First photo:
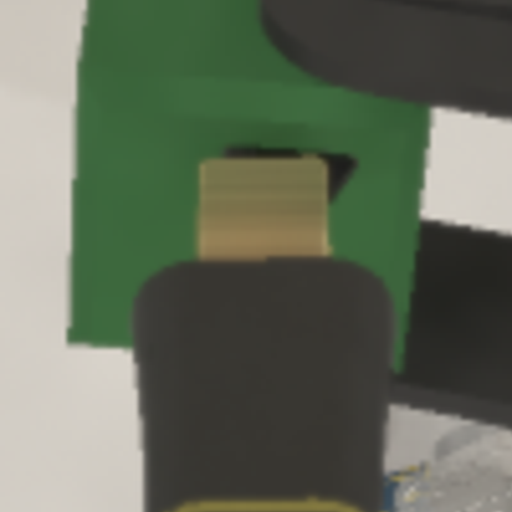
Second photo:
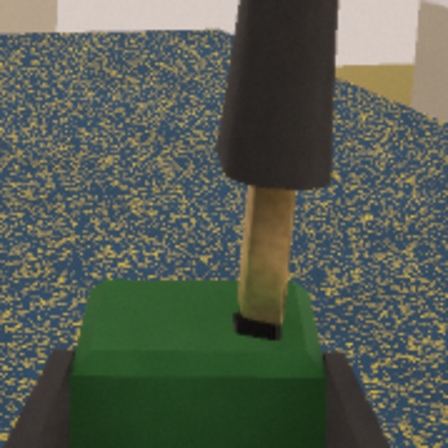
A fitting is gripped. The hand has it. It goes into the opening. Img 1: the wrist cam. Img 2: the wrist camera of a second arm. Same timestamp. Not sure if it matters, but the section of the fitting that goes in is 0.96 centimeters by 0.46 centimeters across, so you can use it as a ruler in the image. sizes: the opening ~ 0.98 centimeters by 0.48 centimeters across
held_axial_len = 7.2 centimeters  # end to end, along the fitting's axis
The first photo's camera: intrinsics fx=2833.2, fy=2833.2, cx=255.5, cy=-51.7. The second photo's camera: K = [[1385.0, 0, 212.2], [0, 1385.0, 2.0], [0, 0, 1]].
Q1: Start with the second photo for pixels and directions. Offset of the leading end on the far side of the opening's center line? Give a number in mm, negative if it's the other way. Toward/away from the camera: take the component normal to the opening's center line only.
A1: 2

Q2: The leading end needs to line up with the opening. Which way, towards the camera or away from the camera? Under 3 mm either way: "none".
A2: none

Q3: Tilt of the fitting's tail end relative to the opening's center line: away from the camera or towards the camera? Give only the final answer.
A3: towards

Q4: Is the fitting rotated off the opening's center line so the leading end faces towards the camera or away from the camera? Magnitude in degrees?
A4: away, 2 degrees

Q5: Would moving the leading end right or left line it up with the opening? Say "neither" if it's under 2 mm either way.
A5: neither

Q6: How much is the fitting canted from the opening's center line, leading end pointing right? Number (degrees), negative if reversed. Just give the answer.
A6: -4

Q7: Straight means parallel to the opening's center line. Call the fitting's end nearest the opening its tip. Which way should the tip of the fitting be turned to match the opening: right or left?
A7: Right

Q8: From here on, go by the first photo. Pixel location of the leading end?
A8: [263, 181]

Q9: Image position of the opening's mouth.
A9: [288, 177]

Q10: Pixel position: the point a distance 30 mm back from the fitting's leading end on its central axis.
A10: [263, 441]

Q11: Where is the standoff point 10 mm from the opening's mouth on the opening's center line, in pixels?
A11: [284, 263]

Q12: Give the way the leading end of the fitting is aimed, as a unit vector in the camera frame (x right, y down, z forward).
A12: [0.00, -0.51, 0.86]

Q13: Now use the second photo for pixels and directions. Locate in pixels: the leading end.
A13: [258, 308]

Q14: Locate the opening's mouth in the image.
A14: [256, 323]

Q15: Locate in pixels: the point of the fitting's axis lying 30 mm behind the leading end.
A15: [282, 62]

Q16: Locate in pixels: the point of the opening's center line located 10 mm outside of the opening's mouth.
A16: [258, 241]

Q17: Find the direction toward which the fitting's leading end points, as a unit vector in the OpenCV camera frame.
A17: [-0.08, 0.98, 0.18]

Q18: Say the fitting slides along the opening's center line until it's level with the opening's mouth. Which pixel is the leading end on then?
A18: [258, 317]

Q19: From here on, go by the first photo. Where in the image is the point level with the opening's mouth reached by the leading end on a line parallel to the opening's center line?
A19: [264, 172]
